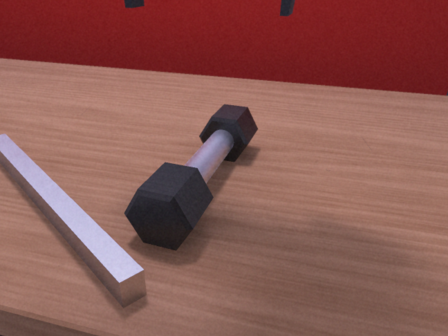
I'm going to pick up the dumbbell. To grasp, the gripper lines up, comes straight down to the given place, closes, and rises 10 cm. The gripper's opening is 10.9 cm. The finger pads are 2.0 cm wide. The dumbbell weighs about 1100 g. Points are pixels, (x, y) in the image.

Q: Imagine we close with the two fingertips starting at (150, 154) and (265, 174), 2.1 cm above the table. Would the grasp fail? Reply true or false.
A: false
